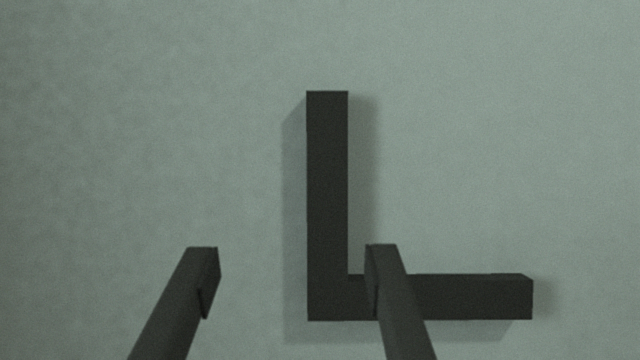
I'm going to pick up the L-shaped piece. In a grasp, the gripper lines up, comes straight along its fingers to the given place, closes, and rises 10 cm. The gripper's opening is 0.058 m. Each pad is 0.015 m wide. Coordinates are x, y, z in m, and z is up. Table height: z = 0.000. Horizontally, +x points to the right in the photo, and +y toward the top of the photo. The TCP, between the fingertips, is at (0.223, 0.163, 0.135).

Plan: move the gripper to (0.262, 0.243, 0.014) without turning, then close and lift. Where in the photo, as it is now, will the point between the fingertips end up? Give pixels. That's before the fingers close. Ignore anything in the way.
(358, 102)

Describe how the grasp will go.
A finger hits the L-shaped piece on the way in.
